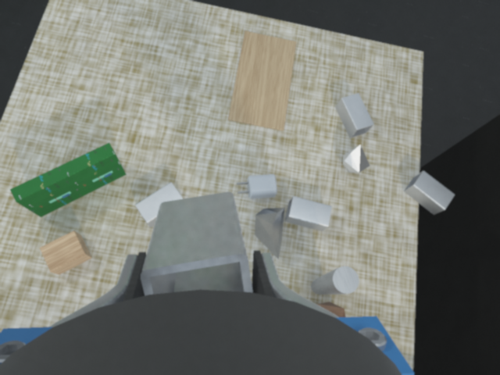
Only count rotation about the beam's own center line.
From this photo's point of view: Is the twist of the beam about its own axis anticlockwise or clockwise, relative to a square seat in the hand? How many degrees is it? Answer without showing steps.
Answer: Anticlockwise, 10 degrees
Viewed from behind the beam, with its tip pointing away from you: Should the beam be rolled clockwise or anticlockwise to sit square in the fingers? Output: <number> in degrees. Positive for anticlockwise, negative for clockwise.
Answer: -10
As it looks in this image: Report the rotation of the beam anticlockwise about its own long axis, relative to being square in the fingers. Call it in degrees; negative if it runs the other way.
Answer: 10
